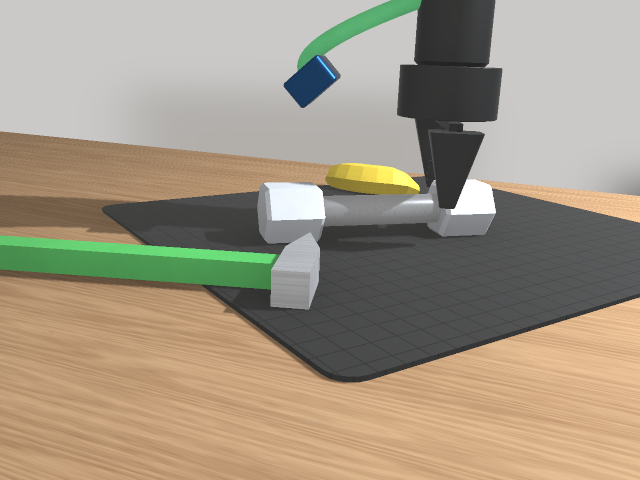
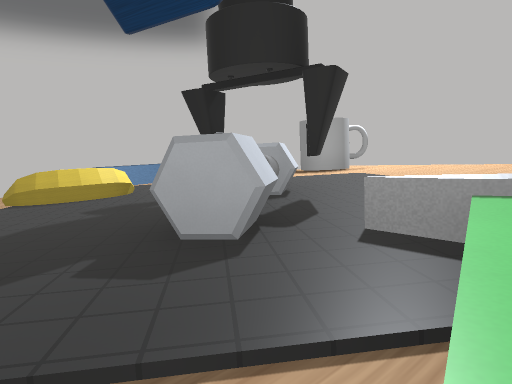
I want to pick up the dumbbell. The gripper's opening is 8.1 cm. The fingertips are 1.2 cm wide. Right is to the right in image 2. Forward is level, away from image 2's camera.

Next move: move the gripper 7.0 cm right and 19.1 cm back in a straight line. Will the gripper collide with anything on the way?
Yes.
